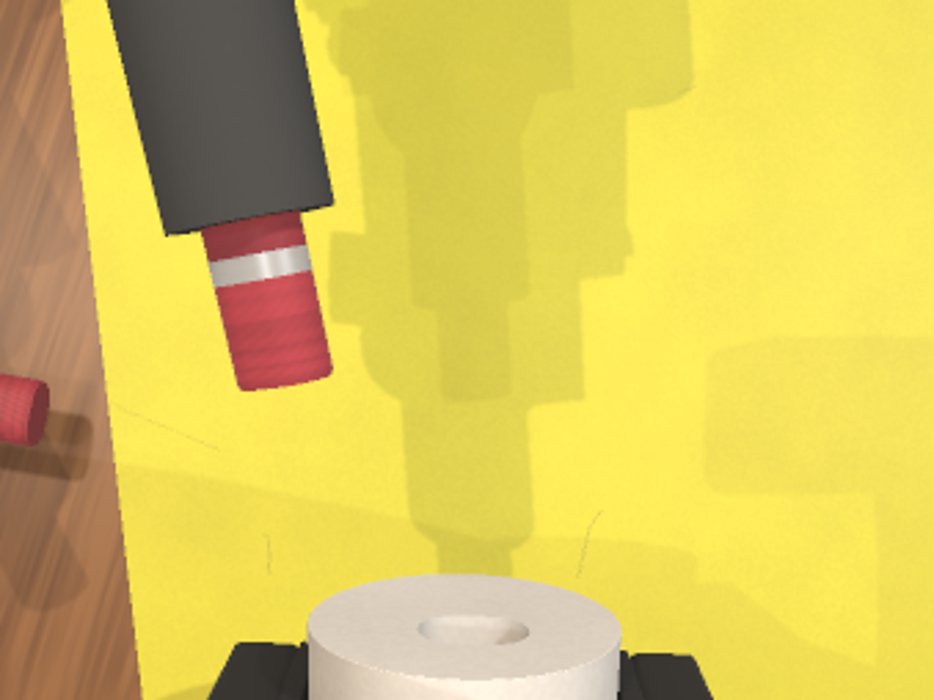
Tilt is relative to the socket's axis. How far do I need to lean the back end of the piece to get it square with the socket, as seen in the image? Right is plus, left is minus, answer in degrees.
11°
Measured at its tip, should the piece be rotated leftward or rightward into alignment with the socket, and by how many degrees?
Leftward, 11°
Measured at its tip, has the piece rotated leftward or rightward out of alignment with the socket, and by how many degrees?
Rightward, 11°
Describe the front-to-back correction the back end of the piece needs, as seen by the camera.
Leaning away from the camera
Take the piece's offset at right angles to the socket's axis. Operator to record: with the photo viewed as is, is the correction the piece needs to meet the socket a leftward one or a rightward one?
Rightward
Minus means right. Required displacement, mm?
-19.9 mm
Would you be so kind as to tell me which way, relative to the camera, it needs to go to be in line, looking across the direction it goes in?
Toward the camera
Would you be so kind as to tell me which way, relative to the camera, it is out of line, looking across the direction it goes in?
Away from the camera
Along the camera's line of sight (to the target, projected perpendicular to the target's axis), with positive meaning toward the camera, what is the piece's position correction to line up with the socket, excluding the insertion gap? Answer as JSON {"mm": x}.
{"mm": 9.1}
